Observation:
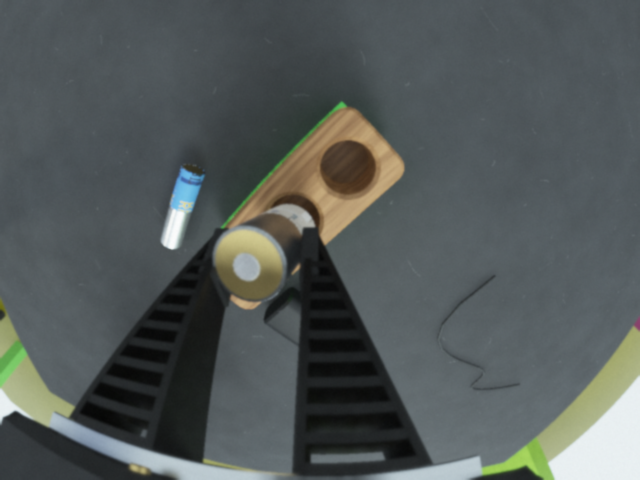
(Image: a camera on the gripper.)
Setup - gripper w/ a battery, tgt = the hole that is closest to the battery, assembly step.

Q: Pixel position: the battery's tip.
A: [288, 231]
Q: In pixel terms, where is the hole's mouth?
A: [293, 221]
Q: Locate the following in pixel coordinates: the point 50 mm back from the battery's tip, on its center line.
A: [247, 266]
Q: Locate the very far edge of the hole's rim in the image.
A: [286, 244]
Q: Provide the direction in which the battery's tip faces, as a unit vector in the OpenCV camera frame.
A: [0.15, -0.27, 0.95]
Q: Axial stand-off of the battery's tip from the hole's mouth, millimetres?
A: 6 mm
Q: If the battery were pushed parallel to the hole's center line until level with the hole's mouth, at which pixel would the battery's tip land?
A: [290, 226]
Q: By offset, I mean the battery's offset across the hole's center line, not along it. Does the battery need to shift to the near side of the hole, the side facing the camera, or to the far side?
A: near
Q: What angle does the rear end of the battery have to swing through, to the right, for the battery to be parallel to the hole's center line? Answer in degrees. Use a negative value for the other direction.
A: 11
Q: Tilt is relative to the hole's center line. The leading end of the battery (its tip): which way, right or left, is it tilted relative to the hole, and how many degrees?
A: Right, 11°
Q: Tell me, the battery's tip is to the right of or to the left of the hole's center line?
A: left
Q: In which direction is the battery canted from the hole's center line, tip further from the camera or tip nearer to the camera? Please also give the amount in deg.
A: further, 7 degrees
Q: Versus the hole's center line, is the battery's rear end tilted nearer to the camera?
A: yes
